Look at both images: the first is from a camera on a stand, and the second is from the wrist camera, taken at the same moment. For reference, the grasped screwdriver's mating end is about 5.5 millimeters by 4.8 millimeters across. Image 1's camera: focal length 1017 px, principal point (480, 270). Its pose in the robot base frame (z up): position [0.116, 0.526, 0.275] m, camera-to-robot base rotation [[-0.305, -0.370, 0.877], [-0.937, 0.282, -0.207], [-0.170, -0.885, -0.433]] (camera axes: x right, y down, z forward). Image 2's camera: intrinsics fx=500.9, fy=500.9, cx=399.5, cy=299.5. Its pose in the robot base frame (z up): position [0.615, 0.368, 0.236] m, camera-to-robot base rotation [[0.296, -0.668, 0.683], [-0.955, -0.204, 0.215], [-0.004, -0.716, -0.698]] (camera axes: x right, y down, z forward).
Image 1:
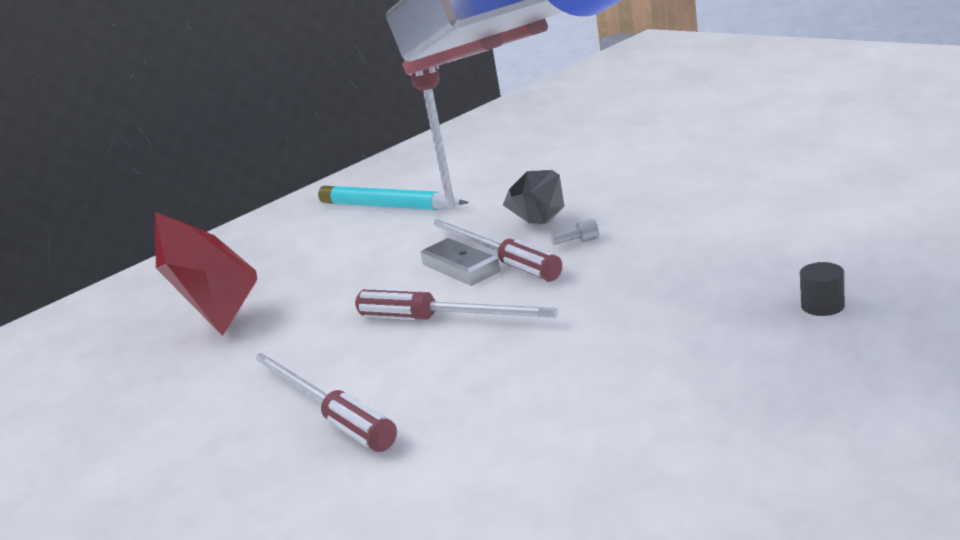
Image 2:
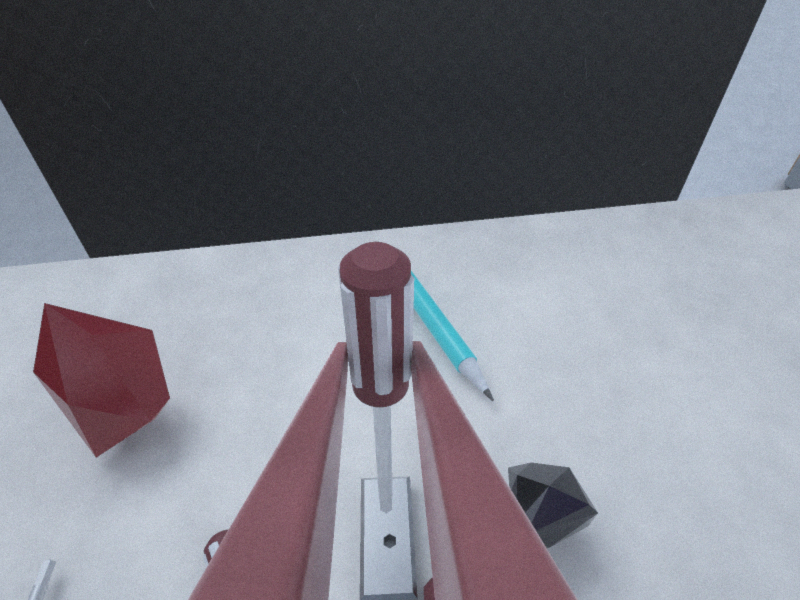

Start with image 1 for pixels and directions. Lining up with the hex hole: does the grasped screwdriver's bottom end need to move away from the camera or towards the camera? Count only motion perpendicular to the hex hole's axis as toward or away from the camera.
Towards
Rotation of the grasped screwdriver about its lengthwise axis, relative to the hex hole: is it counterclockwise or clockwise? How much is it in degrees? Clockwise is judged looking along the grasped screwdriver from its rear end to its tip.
0°
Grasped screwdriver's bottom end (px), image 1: (451, 207)
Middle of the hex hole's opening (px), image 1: (462, 253)
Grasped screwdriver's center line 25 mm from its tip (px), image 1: (444, 170)
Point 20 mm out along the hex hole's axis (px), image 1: (457, 224)
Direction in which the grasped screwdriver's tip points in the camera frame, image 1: [0.17, 0.89, 0.42]
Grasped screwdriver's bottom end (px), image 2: (386, 507)
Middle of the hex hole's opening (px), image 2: (389, 541)
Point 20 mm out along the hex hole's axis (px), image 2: (388, 522)
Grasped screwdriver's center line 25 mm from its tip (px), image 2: (384, 476)
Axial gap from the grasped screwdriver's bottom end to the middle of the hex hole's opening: 32 mm
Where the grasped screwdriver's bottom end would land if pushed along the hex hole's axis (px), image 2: (387, 537)
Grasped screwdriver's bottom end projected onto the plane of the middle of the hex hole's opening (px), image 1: (460, 253)
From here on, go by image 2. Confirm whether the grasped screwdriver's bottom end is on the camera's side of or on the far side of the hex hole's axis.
Far side
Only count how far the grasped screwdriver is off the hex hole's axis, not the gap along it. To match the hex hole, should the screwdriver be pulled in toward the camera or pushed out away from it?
Pulled in
